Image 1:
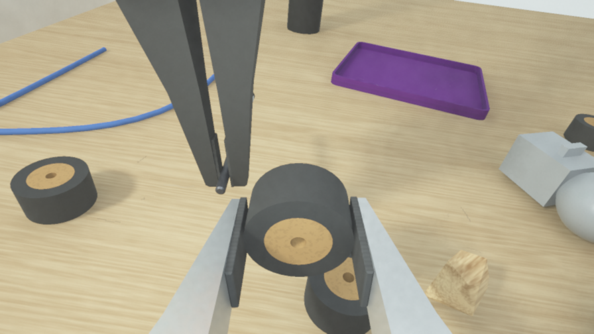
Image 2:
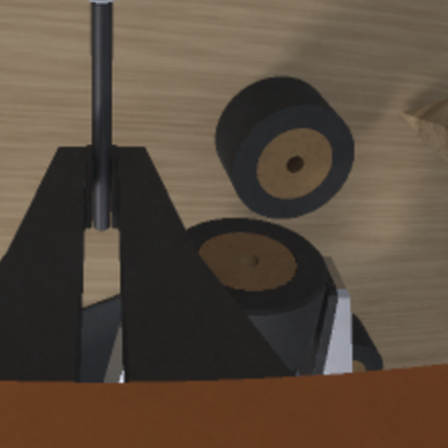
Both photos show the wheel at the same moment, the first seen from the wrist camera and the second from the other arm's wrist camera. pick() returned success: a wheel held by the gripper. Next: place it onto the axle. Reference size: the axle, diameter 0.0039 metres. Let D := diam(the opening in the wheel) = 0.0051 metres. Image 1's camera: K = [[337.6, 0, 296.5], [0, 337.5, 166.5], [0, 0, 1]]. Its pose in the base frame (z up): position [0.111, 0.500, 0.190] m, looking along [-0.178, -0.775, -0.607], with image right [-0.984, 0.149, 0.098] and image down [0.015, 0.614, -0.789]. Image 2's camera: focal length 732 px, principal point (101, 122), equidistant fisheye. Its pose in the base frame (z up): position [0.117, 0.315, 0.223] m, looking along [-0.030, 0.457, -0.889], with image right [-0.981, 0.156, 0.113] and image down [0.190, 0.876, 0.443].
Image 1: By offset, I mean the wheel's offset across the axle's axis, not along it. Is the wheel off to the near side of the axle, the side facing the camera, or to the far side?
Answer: near

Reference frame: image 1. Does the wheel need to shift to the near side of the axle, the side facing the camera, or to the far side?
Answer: far

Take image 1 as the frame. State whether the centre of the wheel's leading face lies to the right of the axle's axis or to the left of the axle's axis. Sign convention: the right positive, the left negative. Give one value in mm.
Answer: 29.5

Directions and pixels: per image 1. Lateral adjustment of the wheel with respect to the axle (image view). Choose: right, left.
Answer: Left
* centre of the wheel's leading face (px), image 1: (299, 201)
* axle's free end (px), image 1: (220, 191)
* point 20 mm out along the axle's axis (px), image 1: (208, 229)
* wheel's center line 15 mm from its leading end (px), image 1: (298, 231)
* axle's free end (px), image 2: (101, 227)
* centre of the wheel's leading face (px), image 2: (247, 259)
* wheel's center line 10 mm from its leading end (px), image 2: (241, 297)
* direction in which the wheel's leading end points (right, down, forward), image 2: [0.02, -0.91, -0.42]
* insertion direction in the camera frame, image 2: [0.00, -0.91, -0.41]
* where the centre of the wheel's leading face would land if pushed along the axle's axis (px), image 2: (250, 229)
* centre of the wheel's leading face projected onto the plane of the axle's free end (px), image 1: (299, 188)

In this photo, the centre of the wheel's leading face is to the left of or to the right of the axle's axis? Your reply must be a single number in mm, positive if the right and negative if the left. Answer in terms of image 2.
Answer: 30.4

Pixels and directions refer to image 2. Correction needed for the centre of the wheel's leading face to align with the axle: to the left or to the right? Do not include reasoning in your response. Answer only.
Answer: left

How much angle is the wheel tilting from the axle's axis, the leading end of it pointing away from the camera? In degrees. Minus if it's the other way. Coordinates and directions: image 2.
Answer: -0.9
